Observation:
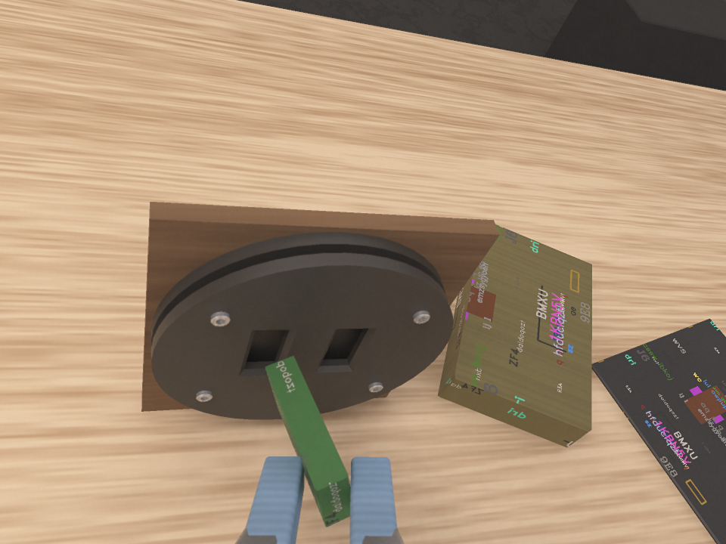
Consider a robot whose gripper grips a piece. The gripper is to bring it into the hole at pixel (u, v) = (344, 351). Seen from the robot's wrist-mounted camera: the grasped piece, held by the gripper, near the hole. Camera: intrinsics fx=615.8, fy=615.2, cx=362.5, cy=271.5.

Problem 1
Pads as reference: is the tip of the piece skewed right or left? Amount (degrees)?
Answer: 24° left

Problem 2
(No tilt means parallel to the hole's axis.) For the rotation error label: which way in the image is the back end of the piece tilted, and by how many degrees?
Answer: Right, 13°

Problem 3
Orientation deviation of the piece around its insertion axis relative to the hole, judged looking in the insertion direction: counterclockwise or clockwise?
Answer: counterclockwise

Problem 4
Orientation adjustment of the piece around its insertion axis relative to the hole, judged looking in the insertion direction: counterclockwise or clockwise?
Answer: clockwise

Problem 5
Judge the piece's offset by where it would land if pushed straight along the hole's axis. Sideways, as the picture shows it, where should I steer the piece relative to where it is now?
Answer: Further right

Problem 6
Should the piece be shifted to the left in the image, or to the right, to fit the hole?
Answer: It should be shifted to the right.

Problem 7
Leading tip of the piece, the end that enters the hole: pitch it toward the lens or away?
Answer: Toward the lens
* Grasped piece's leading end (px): x=285, y=382
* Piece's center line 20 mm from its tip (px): x=312, y=445
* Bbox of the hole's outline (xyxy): [320, 331, 370, 370]
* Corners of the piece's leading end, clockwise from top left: x=264, y=365, x=293, y=354, x=303, y=397, x=277, y=408
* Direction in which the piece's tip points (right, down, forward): [-0.41, -0.63, 0.66]
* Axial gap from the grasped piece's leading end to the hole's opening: 5.9 mm
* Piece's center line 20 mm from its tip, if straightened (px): x=295, y=457
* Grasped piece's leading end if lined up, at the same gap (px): x=348, y=371
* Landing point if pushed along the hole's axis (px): x=282, y=362
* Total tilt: 16°
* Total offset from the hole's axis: 16.8 mm
